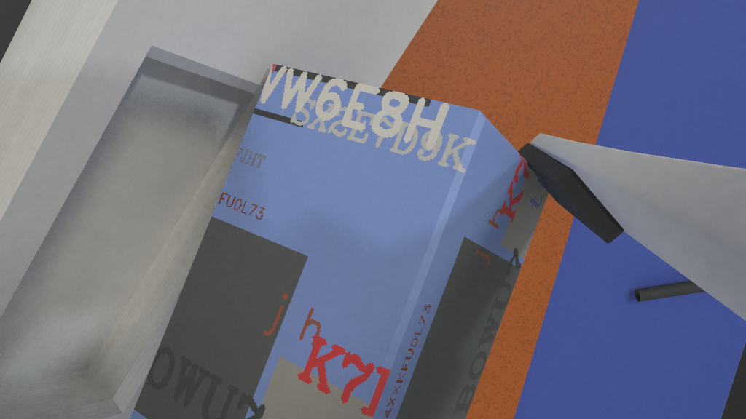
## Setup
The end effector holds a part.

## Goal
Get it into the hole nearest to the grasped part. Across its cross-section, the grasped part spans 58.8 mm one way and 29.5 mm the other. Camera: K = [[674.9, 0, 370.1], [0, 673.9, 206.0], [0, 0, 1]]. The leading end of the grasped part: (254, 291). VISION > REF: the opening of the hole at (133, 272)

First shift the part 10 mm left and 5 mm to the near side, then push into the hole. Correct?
No. Tilt the part's back end 14° left and 15° to the far side, pivoting on its leading end. Twist it 9° counterclockwise, as seen from its back end. Then make that move, and push it straight in.
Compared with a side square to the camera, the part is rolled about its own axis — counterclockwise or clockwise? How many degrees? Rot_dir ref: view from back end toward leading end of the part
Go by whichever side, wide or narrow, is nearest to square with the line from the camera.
Counterclockwise, 8°
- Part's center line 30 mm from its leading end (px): (432, 376)
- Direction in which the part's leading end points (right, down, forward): [-0.81, -0.28, 0.52]
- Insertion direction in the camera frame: [-0.71, -0.59, 0.39]
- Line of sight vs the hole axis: 57°
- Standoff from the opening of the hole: 13 mm
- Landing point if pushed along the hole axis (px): (200, 237)
